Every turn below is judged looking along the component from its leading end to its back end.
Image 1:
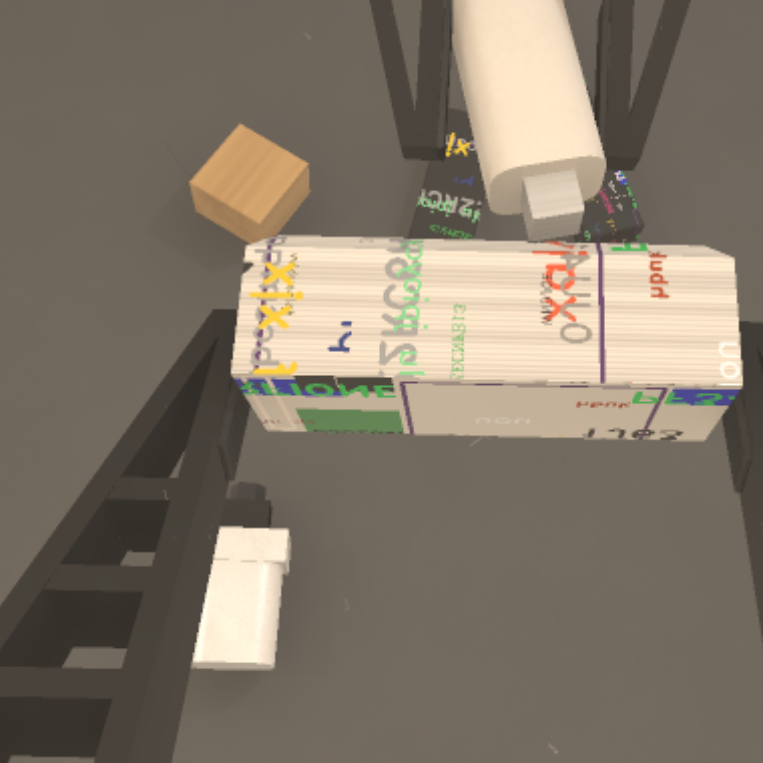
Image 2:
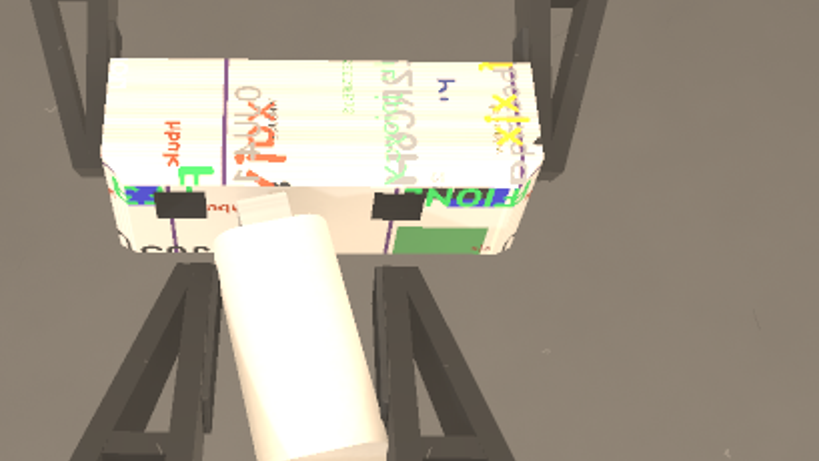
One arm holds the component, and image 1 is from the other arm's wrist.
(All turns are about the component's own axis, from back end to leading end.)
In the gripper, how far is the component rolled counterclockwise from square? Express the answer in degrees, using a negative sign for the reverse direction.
0
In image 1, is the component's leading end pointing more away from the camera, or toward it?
Toward
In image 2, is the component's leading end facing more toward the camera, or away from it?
Away
